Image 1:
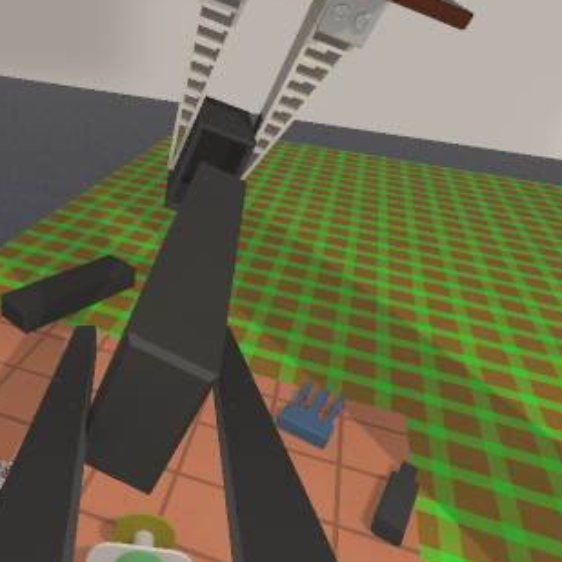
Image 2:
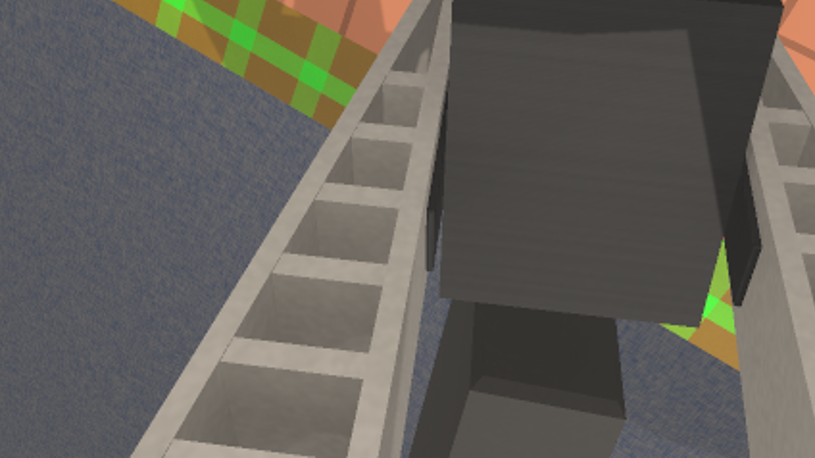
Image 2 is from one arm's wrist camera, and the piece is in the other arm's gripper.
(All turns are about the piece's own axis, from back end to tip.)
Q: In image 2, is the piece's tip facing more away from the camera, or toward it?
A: toward
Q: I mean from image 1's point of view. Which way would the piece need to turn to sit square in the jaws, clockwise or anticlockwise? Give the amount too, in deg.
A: anticlockwise, 23°
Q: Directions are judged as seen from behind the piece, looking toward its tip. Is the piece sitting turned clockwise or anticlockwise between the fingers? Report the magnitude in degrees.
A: clockwise, 23°
